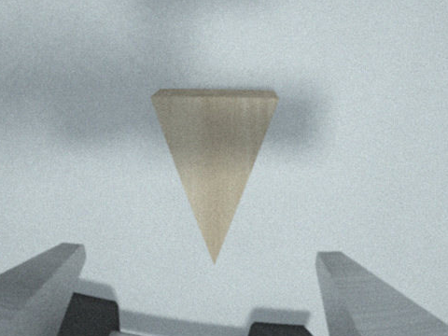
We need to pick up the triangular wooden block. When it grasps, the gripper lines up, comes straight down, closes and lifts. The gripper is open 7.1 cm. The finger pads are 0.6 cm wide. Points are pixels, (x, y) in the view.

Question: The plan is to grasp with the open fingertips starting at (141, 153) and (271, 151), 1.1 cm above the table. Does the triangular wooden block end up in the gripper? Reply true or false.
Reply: true
